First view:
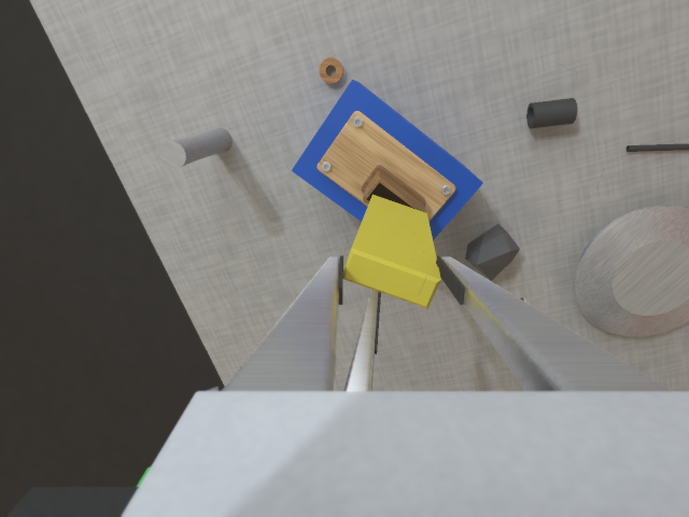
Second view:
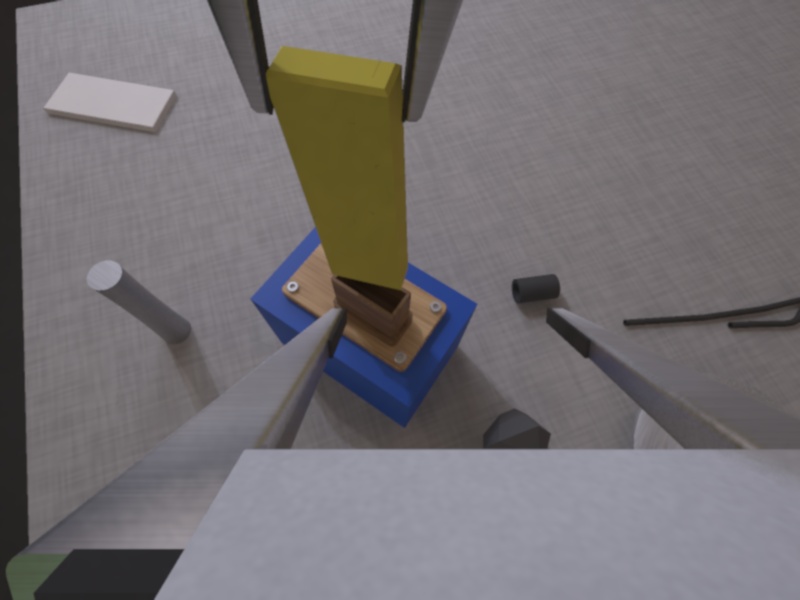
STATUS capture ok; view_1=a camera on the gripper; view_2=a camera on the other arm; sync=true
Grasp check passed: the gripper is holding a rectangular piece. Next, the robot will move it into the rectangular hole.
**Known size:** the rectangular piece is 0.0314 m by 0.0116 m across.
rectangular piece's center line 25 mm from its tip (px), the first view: (395,224)
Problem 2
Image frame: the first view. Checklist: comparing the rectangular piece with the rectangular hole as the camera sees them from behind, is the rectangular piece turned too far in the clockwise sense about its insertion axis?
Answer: No
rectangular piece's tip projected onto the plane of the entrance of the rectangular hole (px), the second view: (371,285)
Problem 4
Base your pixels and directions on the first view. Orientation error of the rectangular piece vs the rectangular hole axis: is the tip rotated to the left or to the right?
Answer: right
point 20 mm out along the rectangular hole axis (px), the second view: (368,265)
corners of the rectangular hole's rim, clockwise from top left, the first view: (379,182), (423,215), (409,231), (366,199)
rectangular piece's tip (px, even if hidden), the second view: (370,272)
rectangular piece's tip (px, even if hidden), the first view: (396,213)
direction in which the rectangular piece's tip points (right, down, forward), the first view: [0.13, -0.32, 0.94]
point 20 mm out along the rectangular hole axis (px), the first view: (395,217)
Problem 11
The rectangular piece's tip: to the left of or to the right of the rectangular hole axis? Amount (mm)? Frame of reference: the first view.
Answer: 0 mm
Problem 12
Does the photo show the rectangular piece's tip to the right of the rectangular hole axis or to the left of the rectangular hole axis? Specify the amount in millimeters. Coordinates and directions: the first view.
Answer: 0 mm
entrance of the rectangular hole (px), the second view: (370,285)
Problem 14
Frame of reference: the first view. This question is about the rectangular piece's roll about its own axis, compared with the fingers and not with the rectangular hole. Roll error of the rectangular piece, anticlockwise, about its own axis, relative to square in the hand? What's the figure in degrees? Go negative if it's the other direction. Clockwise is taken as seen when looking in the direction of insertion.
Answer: -18
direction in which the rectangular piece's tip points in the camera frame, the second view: [0.03, 0.43, 0.90]
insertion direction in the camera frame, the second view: [-0.02, 0.40, 0.92]
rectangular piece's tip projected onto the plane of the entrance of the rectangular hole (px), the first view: (395,207)
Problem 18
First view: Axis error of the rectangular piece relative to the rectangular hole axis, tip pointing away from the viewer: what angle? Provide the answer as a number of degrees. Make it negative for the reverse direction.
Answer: 3
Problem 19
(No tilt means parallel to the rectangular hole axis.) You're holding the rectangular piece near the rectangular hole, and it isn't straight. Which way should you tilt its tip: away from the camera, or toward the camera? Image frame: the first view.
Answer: toward
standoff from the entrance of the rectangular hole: 13 mm
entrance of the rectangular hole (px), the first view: (394,207)
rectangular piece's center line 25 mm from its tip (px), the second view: (364,239)
